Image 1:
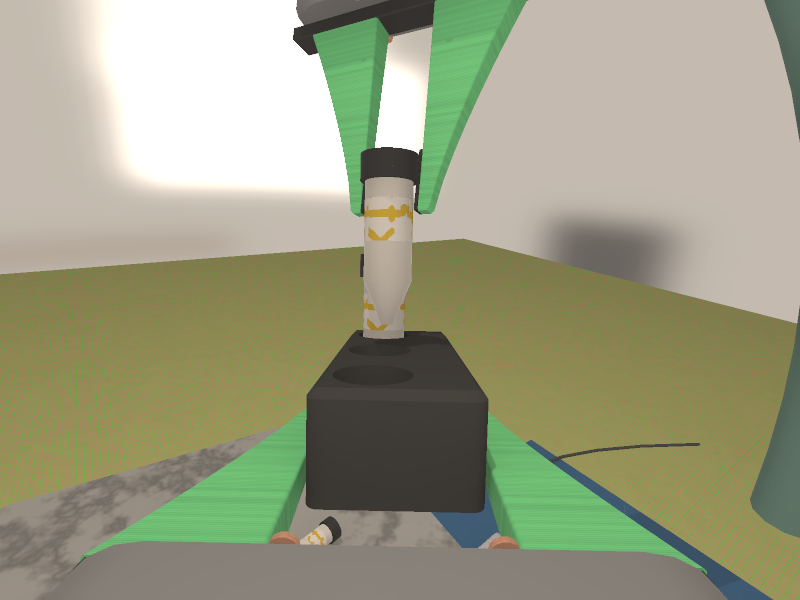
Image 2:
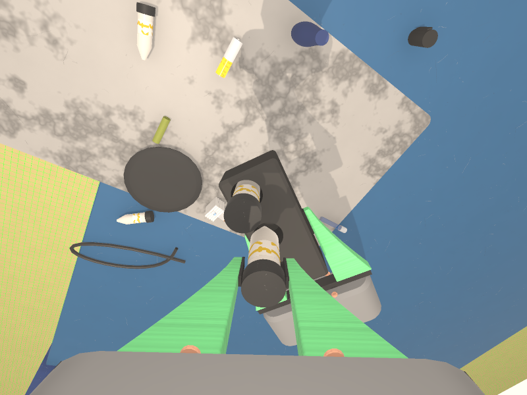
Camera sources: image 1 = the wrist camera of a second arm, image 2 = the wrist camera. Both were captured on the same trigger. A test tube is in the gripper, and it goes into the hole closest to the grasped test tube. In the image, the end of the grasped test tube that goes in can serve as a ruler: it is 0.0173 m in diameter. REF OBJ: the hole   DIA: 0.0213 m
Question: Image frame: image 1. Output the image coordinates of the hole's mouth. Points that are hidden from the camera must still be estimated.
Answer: (379, 349)
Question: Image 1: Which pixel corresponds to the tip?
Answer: (386, 323)
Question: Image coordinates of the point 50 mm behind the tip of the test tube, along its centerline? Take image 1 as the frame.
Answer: (389, 184)
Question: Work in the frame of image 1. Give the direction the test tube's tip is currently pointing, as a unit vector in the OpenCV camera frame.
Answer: [-0.02, 1.00, 0.07]
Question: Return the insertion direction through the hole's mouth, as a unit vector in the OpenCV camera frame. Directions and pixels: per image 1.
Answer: [-0.02, 1.00, 0.07]
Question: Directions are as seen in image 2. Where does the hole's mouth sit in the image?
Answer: (268, 236)
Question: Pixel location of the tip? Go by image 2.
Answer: (264, 229)
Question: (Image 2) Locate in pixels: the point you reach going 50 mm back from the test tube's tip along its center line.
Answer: (263, 275)
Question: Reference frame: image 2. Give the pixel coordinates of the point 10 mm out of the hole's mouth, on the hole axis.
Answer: (268, 243)
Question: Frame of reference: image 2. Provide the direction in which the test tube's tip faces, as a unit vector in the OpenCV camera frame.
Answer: [0.01, -0.36, 0.93]
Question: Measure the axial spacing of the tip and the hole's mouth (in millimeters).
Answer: 7.8 mm
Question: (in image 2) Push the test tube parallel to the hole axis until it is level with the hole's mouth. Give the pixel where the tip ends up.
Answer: (264, 223)
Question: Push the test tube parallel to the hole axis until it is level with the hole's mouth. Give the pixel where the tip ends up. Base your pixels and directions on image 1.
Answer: (386, 344)
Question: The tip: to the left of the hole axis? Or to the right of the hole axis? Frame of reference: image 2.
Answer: Left
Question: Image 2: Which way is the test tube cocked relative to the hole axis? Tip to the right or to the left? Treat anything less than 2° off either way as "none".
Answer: none
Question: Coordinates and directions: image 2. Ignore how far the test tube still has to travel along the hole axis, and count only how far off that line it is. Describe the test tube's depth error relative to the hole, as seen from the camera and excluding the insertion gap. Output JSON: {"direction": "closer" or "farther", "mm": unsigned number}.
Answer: {"direction": "closer", "mm": 9.6}
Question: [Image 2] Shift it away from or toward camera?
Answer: Away
